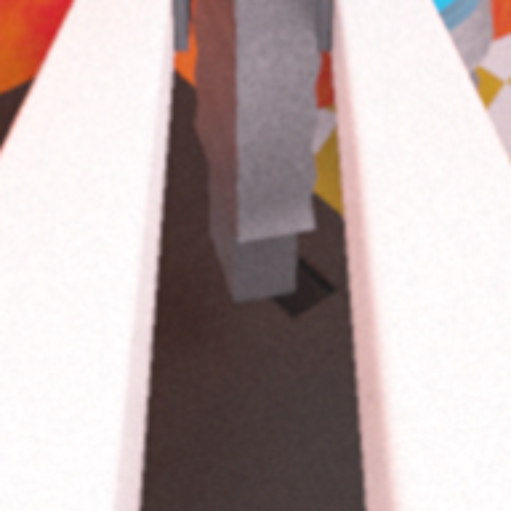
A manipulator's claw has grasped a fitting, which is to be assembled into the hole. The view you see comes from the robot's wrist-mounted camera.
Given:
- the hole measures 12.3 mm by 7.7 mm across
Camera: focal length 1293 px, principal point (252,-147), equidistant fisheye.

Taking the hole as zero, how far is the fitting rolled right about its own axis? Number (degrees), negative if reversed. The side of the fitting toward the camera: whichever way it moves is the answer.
-23
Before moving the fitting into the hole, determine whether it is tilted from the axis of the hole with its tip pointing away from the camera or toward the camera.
toward
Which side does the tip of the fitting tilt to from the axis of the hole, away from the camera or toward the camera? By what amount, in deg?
toward, 5°
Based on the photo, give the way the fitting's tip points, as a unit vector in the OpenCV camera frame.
[0.00, 0.90, 0.44]
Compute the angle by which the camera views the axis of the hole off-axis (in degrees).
40°
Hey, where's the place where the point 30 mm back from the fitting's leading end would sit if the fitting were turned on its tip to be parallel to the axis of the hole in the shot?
(239,77)
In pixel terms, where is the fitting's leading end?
(251,265)
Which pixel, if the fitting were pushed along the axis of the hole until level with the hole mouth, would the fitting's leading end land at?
(257,345)
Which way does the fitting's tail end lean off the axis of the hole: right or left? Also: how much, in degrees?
right, 3°
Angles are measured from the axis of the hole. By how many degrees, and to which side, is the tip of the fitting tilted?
3° to the left
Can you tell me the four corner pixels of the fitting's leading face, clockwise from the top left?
(212,238), (267,229), (293,292), (234,302)
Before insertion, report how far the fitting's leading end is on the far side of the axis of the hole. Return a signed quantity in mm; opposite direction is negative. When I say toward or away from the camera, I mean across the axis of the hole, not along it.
-11.6
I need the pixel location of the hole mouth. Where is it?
(286,275)
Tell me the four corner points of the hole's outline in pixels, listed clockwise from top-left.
(235,262), (280,235), (337,288), (292,317)
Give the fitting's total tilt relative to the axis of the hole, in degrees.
6°
